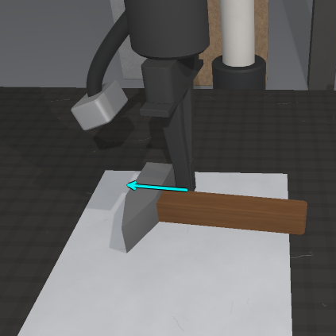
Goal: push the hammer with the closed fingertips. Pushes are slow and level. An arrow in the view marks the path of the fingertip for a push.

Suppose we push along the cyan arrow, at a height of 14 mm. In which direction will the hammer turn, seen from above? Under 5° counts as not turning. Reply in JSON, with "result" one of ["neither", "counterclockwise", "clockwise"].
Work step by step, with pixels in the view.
The push goes from (186, 189) to (128, 185).
In the view, it goes mostly left.
The center of mass is at (154, 199).
The push's line passes above the center of mass.
Pushing left, above the center of mass, turns it counterclockwise.
Answer: {"result": "counterclockwise"}
